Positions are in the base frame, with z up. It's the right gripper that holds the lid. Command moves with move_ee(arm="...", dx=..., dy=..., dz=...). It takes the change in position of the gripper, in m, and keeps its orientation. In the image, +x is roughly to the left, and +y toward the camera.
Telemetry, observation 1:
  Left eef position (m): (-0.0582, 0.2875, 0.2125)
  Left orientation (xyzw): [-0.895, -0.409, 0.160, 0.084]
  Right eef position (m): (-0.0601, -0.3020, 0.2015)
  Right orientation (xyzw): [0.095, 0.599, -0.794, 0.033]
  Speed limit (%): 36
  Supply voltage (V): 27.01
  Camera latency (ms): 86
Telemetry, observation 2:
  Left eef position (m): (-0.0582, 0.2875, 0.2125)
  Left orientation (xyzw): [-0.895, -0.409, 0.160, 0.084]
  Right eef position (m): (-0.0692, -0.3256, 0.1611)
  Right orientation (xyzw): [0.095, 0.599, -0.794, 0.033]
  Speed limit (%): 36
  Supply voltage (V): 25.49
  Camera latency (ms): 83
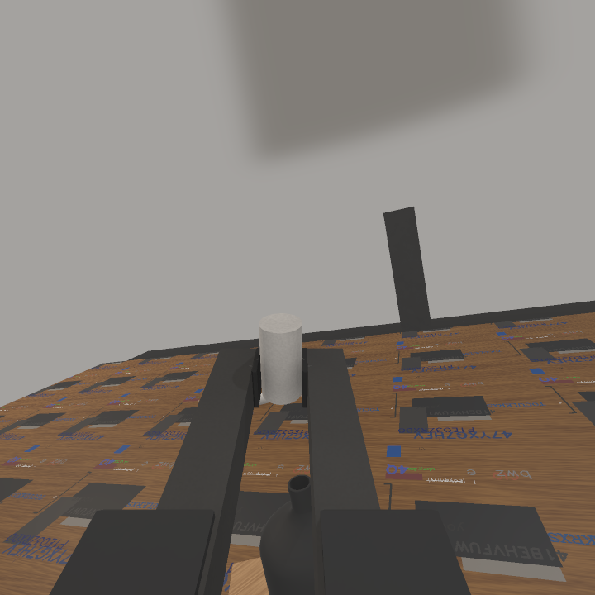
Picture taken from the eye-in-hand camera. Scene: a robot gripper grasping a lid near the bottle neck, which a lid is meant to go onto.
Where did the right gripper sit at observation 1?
(-0.0601, -0.3020, 0.2015)
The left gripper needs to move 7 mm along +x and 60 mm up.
move_ee(arm="left", dx=0.0070, dy=0.0000, dz=0.0600)
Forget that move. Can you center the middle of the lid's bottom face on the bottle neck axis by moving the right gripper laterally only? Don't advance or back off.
move_ee(arm="right", dx=0.0006, dy=-0.0003, dz=0.0000)
